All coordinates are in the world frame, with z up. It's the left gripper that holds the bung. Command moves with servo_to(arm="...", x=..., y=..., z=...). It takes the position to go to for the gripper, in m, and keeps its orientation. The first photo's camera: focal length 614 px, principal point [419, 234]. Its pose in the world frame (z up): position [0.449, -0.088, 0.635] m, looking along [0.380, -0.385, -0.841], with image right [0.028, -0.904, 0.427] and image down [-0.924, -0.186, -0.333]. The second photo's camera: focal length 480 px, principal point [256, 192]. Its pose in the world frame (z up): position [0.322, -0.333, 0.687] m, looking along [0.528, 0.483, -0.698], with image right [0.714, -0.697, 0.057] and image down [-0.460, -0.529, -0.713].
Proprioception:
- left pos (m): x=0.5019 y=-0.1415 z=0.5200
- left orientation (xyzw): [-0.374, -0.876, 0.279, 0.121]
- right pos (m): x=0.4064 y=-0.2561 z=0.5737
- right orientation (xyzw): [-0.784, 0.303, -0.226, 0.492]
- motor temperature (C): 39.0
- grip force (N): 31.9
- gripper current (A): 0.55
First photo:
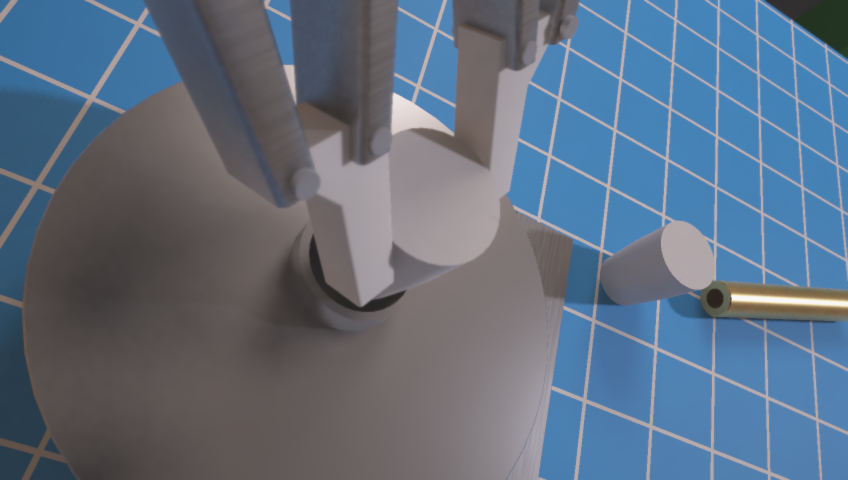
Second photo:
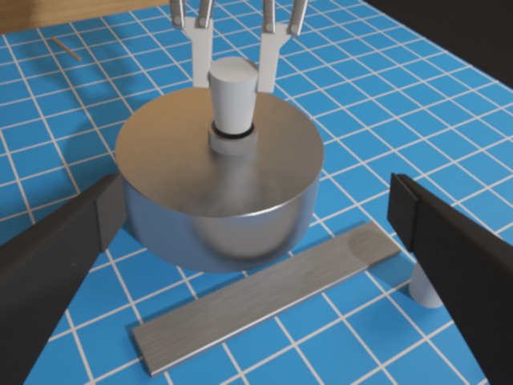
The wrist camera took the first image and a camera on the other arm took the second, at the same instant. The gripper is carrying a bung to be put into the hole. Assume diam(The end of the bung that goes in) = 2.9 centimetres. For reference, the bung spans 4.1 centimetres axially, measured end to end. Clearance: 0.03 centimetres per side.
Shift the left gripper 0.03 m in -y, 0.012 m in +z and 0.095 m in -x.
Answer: servo_to(arm="left", x=0.4069, y=-0.1715, z=0.5320)

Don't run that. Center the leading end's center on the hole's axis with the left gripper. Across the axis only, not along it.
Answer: servo_to(arm="left", x=0.5018, y=-0.1416, z=0.5200)
